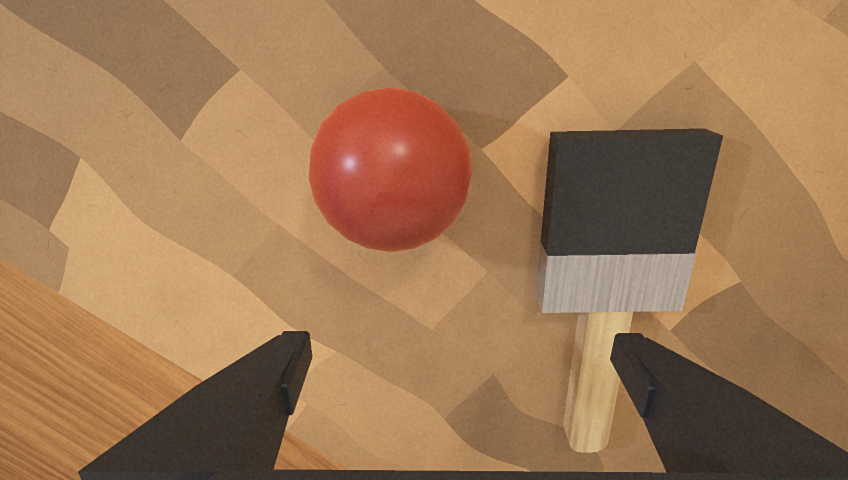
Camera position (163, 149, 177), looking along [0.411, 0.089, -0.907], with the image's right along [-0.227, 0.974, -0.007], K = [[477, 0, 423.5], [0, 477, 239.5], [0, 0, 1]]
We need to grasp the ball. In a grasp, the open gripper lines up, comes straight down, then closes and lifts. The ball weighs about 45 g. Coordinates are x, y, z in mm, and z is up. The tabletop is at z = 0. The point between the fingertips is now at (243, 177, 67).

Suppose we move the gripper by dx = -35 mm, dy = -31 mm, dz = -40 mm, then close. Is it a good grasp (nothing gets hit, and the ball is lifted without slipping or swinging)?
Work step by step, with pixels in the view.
Open fingertips: (256, 163) and (520, 164)
Their height above the table: 28 mm
Way in: clear.
The fingers overlap it by 25 mm from their tips.
Width at the pads: 51 mm
Once gripped, the pads press on it about 10° from head-on.
Weight: about 45 g
Center of mass: (390, 171), 3 mm horizontally from the middle of where it's gripped
The pads can hold that.
Answer: Yes.

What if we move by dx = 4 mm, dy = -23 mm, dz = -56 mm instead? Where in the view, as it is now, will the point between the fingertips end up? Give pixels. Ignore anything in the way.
(392, 253)

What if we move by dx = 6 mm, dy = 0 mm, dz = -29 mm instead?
(451, 306)

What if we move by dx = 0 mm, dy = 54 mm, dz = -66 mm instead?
(576, 272)

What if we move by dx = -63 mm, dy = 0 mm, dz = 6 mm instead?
(538, 132)
